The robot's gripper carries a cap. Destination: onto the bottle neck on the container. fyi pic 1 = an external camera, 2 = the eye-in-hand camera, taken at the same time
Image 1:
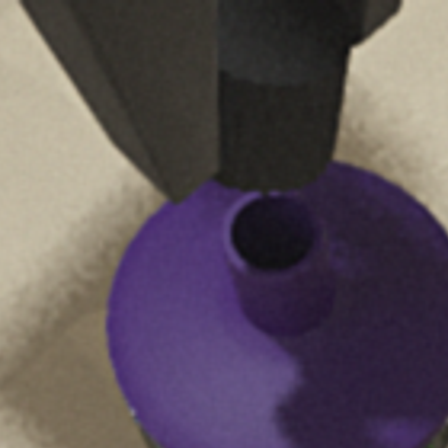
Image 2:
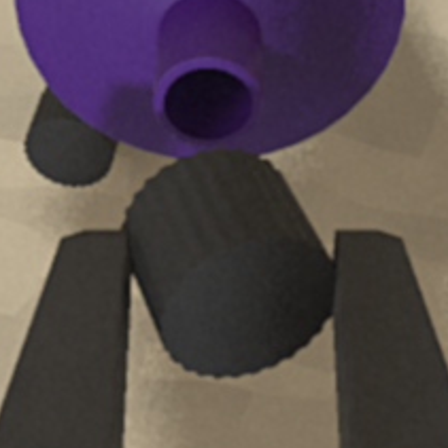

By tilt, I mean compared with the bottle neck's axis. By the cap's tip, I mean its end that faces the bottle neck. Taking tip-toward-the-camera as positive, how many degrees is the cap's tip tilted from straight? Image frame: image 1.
11 degrees
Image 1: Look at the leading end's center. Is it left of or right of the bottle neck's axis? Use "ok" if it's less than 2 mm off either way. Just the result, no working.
ok
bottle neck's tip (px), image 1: (272, 232)
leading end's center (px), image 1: (250, 131)
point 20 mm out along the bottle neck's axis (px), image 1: (249, 132)
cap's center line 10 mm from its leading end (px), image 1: (259, 57)
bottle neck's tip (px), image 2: (208, 104)
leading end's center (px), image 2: (206, 219)
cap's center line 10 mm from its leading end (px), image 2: (236, 280)
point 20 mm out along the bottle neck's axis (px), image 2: (205, 215)
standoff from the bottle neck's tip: 20.4 mm
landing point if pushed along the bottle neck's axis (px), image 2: (208, 106)
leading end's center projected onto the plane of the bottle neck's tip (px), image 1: (274, 233)
